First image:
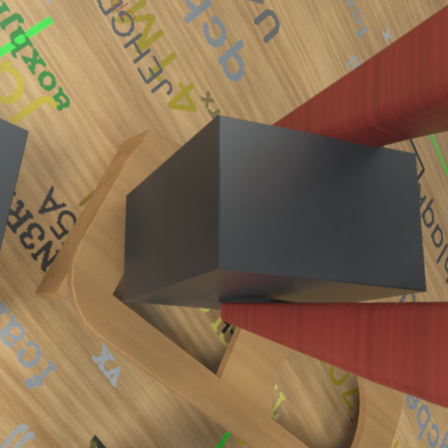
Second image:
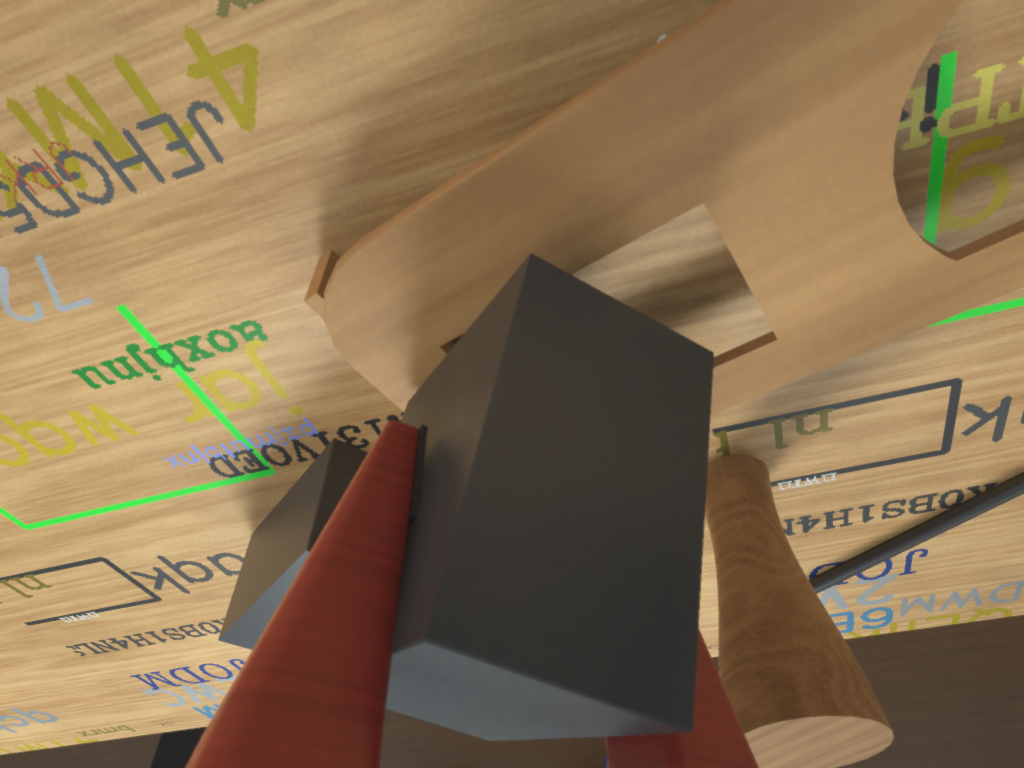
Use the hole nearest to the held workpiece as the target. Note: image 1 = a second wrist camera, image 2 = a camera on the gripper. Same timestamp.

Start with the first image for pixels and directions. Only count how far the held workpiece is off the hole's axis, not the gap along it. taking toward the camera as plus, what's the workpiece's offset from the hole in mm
+3.4 mm
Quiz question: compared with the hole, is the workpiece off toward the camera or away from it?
Toward it
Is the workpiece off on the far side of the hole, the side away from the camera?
No
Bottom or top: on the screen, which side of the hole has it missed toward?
top
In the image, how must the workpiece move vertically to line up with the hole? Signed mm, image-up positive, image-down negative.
-10.9 mm
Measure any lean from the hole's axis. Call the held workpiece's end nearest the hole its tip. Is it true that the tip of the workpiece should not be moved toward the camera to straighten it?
No
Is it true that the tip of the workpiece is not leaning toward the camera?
Yes
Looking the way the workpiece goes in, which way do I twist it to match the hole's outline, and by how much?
Clockwise, 27°
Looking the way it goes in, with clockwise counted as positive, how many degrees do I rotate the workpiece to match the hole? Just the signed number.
+27
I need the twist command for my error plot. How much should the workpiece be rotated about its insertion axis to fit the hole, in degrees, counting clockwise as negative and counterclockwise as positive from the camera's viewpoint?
-27°
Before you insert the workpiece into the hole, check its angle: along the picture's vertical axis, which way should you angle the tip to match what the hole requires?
Up
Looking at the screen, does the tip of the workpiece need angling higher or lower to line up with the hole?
Higher
